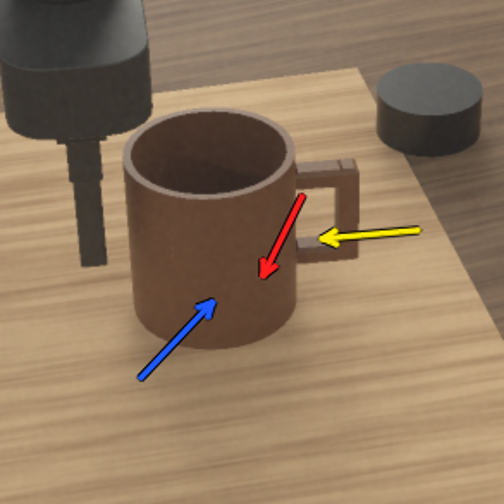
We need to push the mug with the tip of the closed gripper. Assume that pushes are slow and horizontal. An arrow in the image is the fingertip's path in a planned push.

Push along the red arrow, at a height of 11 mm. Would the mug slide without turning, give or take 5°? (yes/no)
no
